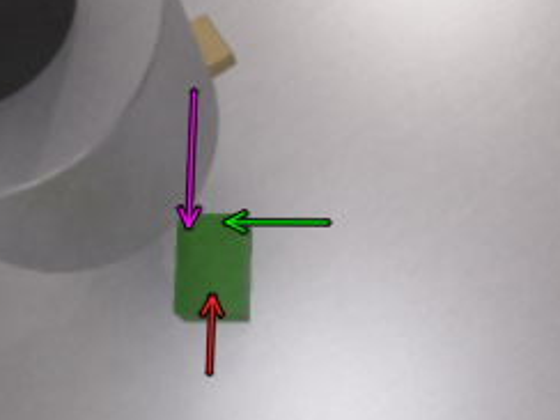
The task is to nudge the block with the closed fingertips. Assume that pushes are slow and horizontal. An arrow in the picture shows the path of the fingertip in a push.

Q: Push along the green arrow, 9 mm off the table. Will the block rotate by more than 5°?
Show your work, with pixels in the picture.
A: The push goes from [327, 222] to [226, 221].
In the picture, it goes mostly left.
The center of mass is at [214, 268].
The push's line passes above the center of mass.
Pushing left, above the center of mass, turns it counterclockwise.
Answer: Yes.
